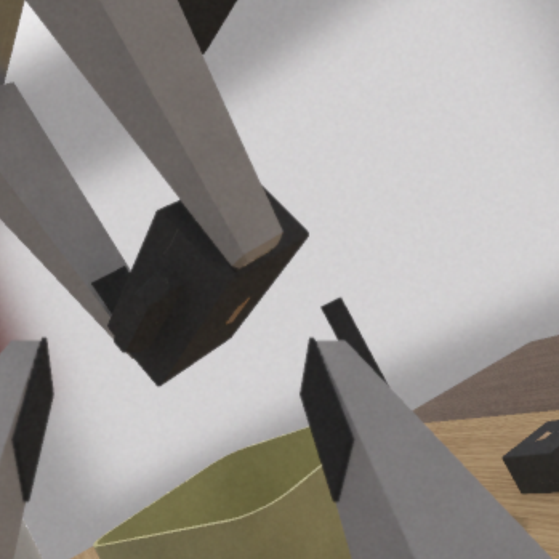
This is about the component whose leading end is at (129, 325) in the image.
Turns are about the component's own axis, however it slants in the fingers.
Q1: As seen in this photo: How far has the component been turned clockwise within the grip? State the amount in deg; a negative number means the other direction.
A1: -11
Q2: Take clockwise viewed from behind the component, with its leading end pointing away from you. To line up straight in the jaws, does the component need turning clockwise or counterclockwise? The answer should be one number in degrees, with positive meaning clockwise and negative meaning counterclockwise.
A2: -11
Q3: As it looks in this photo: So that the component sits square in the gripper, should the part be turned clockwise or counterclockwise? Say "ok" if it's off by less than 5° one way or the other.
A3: clockwise
